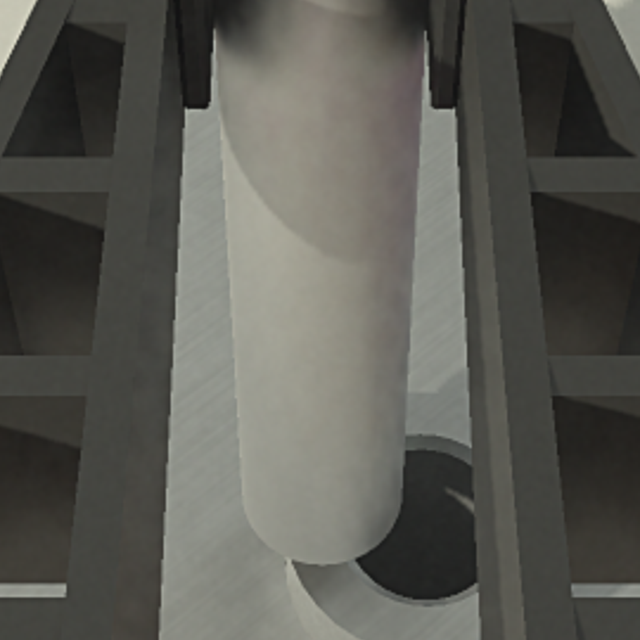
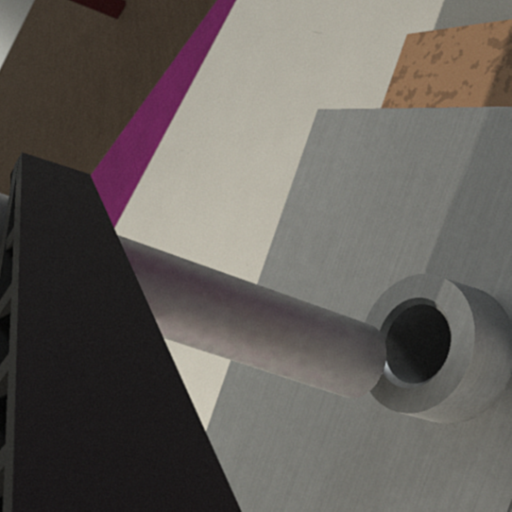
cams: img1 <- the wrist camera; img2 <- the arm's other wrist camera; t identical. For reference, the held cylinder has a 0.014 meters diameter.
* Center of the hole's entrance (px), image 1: (424, 517)
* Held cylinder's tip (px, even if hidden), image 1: (322, 494)
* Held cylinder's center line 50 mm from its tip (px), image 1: (320, 122)
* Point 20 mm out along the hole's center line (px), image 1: (433, 405)
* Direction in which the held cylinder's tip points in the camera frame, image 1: [0.00, 0.72, 0.69]
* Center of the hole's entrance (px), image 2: (412, 342)
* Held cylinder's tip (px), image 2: (360, 361)
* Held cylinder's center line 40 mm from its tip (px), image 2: (169, 296)
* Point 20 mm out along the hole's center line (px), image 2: (319, 314)
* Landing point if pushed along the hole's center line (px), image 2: (374, 365)
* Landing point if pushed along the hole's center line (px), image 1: (322, 511)
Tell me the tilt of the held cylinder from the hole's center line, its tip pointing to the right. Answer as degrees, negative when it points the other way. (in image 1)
0
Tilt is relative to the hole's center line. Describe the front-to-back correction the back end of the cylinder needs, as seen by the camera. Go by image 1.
Leaning toward the camera
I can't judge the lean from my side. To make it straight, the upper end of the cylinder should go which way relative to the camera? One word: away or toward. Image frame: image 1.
toward
